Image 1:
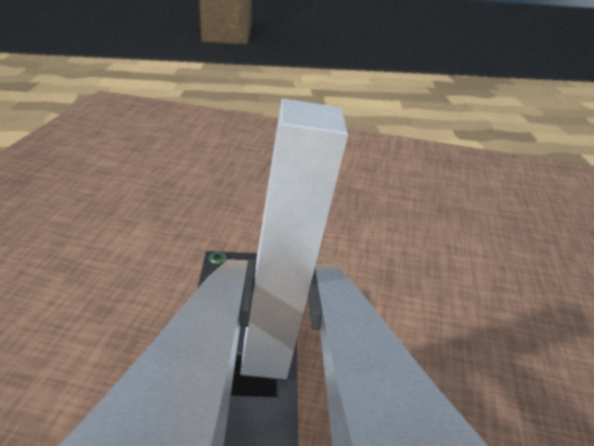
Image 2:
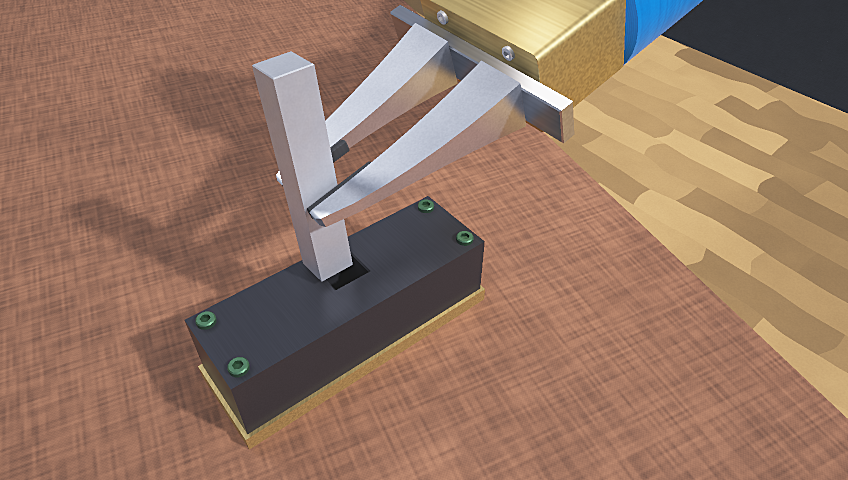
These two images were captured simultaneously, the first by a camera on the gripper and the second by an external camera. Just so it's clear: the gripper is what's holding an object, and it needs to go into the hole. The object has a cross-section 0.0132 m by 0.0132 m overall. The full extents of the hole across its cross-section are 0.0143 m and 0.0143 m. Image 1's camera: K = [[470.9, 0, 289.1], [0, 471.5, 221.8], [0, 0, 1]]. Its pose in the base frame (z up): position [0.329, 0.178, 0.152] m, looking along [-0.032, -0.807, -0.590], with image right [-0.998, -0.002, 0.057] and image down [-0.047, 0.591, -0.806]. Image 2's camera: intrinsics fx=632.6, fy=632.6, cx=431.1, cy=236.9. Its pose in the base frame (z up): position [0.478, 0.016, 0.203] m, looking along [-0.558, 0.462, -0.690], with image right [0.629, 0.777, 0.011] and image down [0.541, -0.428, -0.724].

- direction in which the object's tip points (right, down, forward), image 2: [0.06, 0.77, 0.64]
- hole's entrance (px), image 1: [254, 373]
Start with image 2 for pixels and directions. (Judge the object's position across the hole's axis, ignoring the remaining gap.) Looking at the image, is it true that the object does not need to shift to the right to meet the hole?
No
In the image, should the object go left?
No
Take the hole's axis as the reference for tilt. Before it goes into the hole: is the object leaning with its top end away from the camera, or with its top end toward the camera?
away
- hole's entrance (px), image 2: [341, 268]
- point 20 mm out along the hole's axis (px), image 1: [254, 327]
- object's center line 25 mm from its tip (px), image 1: [276, 299]
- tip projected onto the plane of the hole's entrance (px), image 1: [264, 363]
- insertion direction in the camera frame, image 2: [-0.01, 0.72, 0.69]
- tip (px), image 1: [264, 358]
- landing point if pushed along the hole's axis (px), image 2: [328, 268]
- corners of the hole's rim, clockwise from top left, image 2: [314, 266], [347, 249], [368, 270], [335, 289]
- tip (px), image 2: [327, 264]
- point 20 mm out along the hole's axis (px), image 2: [336, 228]
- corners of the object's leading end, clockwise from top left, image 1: [244, 339], [286, 343], [286, 379], [240, 375]
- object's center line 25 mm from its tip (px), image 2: [315, 210]
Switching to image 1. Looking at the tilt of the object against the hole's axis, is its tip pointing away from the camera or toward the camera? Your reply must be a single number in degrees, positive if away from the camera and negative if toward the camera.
-1
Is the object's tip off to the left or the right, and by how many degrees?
The left, 6°
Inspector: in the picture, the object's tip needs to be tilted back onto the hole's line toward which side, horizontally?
Right
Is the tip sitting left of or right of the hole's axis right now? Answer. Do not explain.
right
